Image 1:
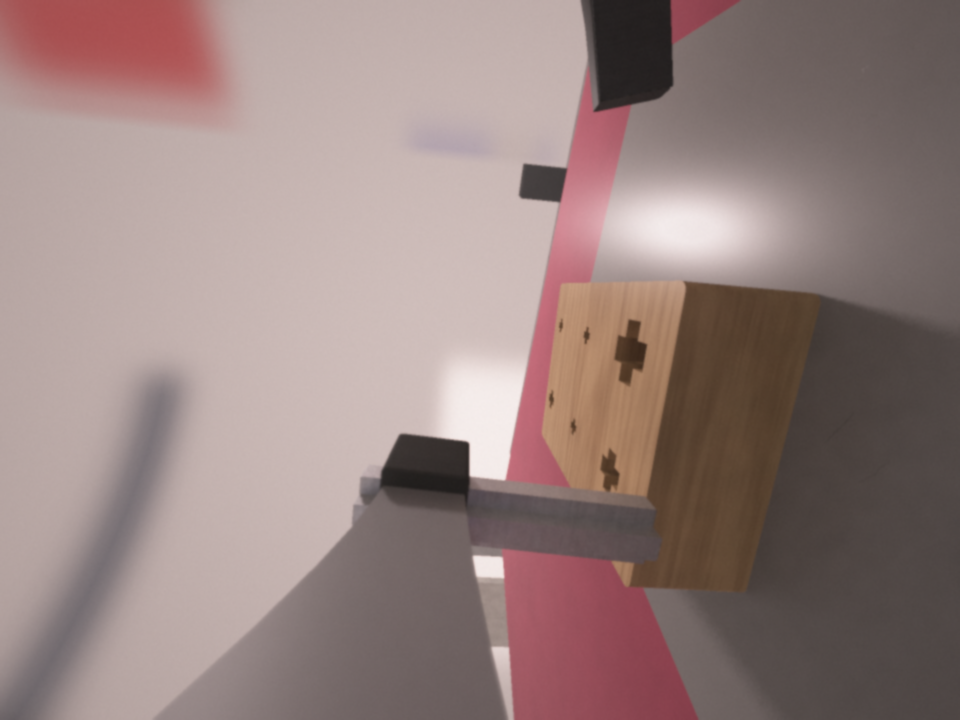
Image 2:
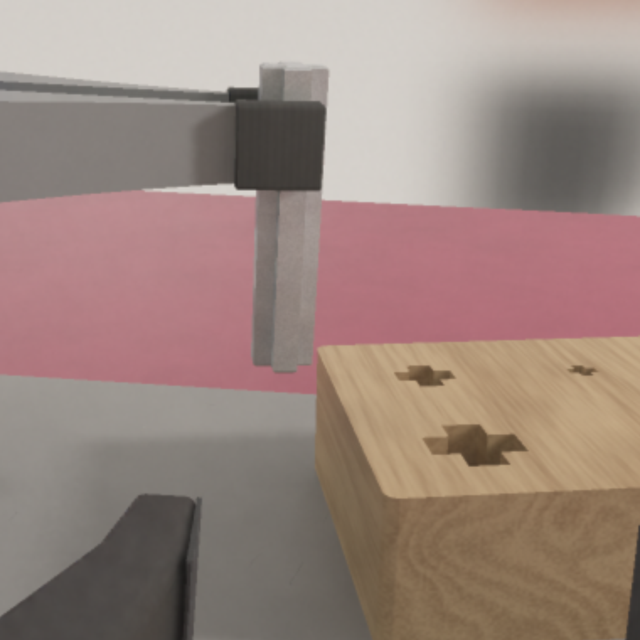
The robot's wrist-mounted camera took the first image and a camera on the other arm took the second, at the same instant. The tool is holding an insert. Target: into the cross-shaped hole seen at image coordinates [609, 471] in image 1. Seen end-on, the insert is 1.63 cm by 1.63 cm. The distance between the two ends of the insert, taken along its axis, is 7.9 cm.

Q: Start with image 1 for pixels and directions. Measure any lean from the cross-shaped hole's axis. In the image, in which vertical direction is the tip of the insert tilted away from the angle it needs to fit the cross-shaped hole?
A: Down
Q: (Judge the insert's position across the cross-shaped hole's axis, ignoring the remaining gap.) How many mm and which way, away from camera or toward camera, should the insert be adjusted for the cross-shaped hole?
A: 39 mm away from the camera.
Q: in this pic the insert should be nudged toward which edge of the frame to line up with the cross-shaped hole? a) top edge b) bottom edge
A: a
